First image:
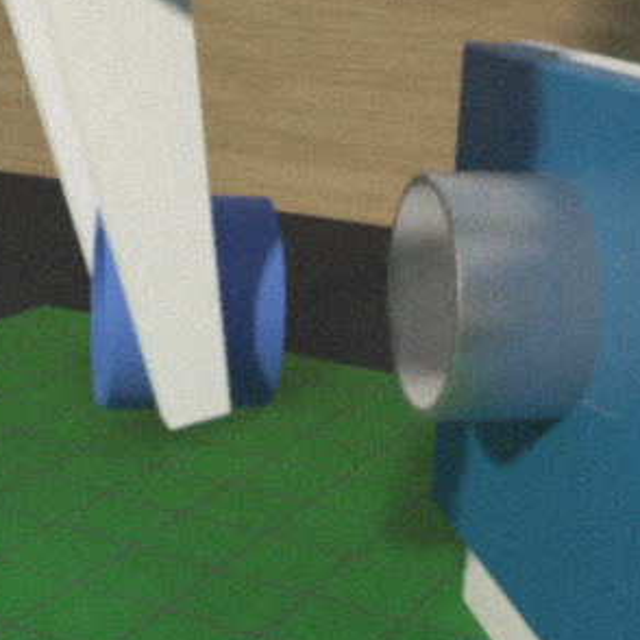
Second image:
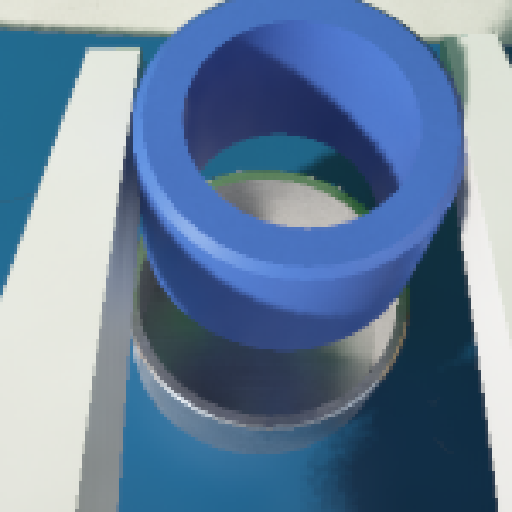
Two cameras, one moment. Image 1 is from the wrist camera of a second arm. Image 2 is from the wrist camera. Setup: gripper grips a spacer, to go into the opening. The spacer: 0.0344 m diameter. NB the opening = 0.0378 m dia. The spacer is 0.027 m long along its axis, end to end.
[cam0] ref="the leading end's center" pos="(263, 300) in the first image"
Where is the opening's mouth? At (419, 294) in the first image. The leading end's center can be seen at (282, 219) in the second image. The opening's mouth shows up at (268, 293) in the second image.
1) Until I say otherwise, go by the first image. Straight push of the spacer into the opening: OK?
Yes. It's lined up and straight, so slide it straight in.
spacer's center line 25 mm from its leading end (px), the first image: (110, 301)
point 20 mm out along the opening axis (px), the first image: (303, 294)
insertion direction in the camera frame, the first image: [0.97, 0.02, 0.22]
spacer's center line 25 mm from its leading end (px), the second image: (301, 126)
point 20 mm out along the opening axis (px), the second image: (278, 245)
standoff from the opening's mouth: 26.6 mm
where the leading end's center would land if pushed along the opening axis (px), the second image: (268, 286)
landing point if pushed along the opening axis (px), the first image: (419, 300)
